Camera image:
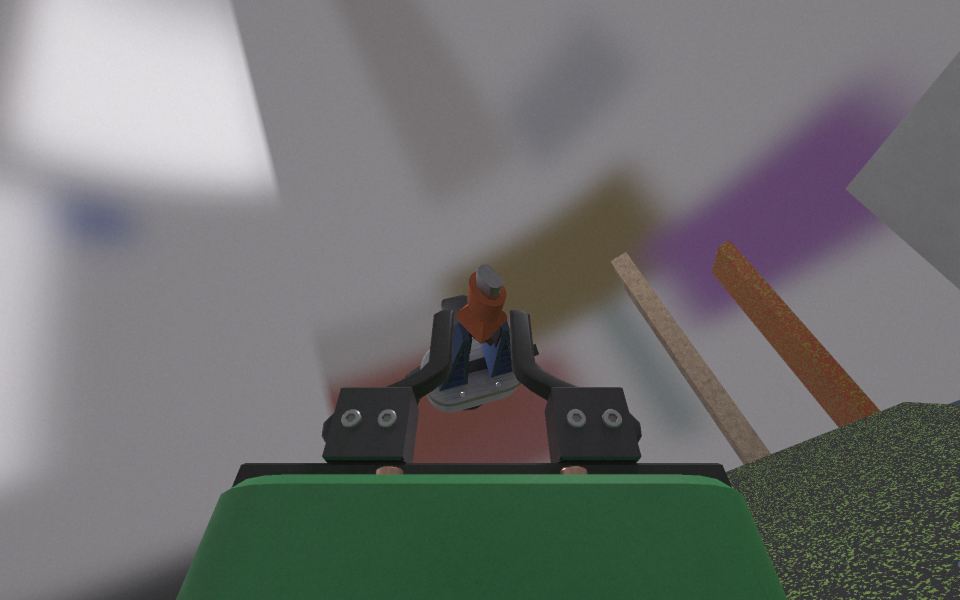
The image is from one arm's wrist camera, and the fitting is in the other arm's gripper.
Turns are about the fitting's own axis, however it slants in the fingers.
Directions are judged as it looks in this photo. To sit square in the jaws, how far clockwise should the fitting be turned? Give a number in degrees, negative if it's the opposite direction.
27

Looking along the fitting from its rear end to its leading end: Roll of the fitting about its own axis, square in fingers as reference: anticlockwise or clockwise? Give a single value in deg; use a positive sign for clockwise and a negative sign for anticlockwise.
27

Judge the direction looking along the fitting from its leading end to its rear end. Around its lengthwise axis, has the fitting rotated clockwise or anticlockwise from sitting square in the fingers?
Anticlockwise
